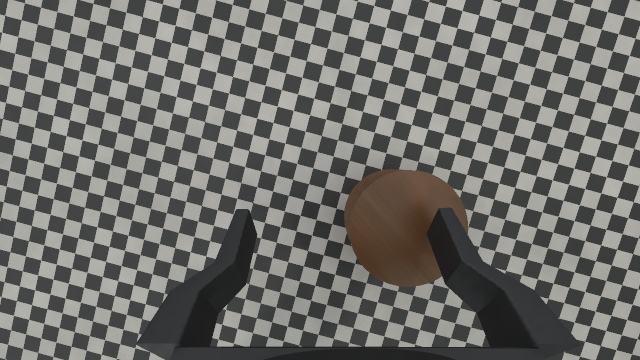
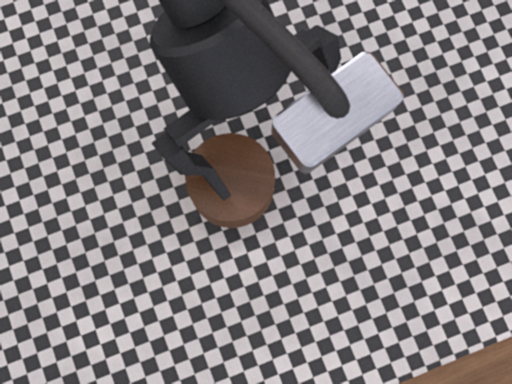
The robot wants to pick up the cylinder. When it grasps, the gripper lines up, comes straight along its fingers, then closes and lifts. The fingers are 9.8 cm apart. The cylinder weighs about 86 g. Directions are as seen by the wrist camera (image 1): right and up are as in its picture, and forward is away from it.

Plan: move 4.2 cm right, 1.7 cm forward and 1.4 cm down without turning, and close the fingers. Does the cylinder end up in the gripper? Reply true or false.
true
